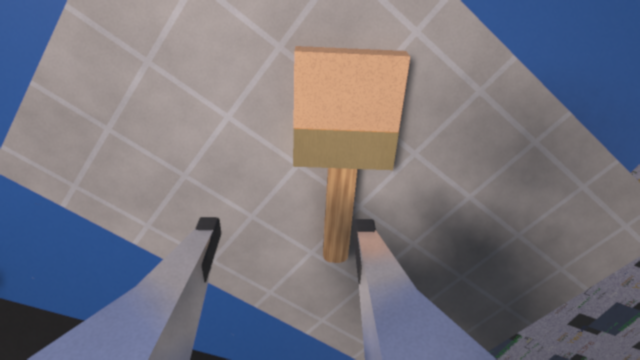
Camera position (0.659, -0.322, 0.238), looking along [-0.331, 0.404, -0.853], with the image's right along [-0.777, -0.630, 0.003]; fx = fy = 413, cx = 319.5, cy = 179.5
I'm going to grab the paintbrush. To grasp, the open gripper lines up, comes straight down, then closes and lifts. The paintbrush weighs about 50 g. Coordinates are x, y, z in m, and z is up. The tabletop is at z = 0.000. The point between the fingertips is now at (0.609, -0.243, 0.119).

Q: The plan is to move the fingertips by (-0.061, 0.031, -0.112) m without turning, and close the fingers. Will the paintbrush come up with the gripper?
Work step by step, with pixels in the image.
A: Open fingertips: (307, 197) and (378, 198)
Their height above the table: 0.008 m
Way in: clear.
The fingers overlap it by 0.004 m from their tips.
Width at the pads: 0.017 m
Once gripped, the pads press on it head-on.
Weight: about 50 g
Center of mass: (343, 147), 0.038 m horizontally from the middle of where it's gripped
The pads can hold that.
Answer: Yes.
